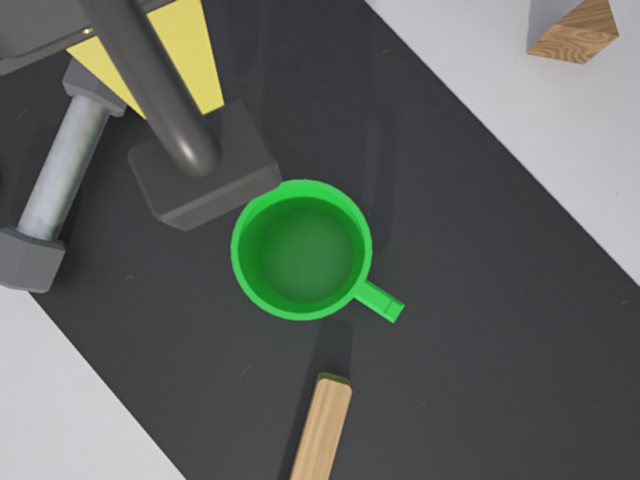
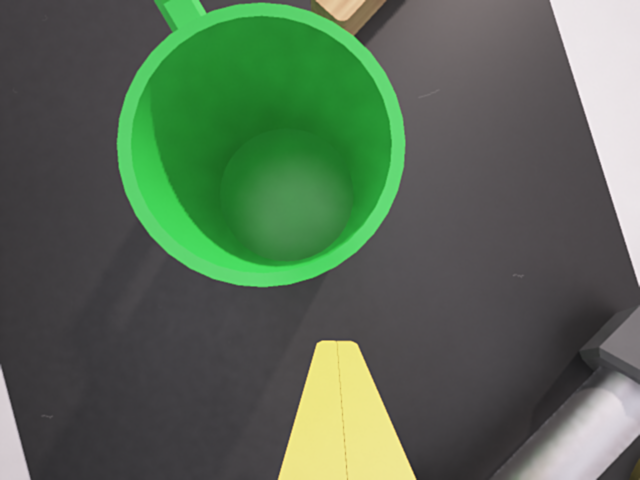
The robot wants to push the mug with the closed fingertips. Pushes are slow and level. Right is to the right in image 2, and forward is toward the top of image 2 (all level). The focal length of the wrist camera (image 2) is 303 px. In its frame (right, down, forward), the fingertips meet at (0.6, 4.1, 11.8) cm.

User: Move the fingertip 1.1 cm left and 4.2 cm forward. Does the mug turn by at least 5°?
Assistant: No.

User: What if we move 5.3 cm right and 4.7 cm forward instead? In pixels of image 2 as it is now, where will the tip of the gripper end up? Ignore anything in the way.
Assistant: (469, 226)

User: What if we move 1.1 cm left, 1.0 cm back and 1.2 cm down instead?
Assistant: (309, 360)

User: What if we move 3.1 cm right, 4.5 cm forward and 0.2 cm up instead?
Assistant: (416, 229)

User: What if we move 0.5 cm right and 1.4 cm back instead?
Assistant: (349, 381)

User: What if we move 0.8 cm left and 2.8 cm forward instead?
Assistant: (314, 273)
